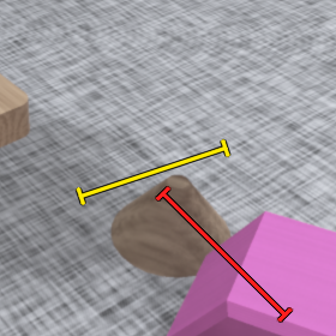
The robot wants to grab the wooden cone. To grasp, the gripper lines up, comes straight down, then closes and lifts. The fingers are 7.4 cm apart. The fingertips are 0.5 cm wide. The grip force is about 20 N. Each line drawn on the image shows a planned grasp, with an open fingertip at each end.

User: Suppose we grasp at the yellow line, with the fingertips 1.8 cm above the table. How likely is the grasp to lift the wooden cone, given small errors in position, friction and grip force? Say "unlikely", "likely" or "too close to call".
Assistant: unlikely
